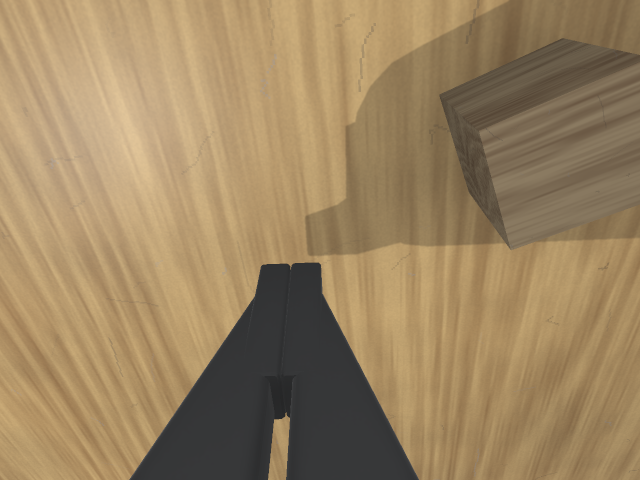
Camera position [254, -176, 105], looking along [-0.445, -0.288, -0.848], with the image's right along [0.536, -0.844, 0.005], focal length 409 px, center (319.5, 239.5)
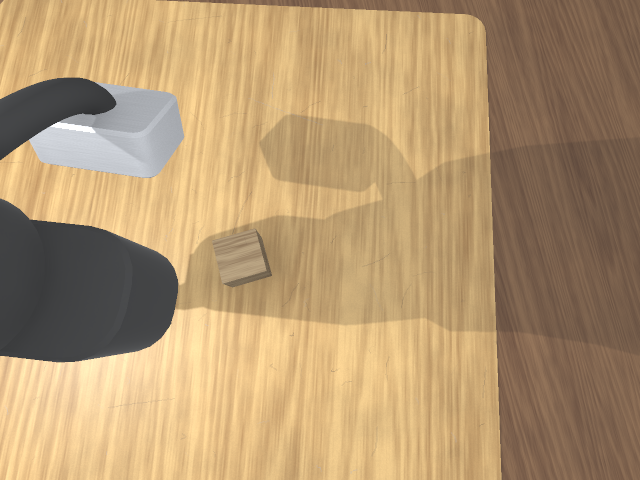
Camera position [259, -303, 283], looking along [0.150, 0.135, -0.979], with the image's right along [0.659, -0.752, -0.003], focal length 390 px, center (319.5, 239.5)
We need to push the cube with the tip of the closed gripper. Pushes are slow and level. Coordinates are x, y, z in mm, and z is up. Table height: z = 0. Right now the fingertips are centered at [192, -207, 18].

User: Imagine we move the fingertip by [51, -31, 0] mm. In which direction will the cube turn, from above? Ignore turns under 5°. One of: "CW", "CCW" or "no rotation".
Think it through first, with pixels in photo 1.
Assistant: The push goes from [292, 283] to [514, 195].
In photo 1, it goes mostly right.
The center of mass is at [537, 141]. Projected to the push's height, it's at [544, 146].
The push's line passes below the center of mass.
Pushing right, below the center of mass, turns it counterclockwise.
Answer: CCW

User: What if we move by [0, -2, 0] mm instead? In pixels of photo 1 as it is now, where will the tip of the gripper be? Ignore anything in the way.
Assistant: [298, 286]
